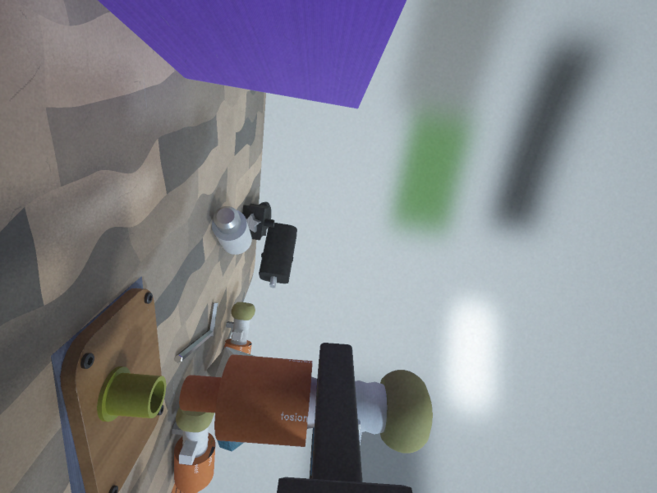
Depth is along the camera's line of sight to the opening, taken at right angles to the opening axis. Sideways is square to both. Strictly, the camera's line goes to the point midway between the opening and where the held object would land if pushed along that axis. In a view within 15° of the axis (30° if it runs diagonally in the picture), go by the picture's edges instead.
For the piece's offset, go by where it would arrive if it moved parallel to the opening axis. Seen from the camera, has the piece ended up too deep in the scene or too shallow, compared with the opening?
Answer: Too shallow
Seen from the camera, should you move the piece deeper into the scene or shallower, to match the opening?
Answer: Deeper
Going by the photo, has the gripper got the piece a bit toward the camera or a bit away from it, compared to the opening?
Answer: A bit toward the camera, 15.3 mm.
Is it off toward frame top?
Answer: Yes
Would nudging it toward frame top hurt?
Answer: Yes
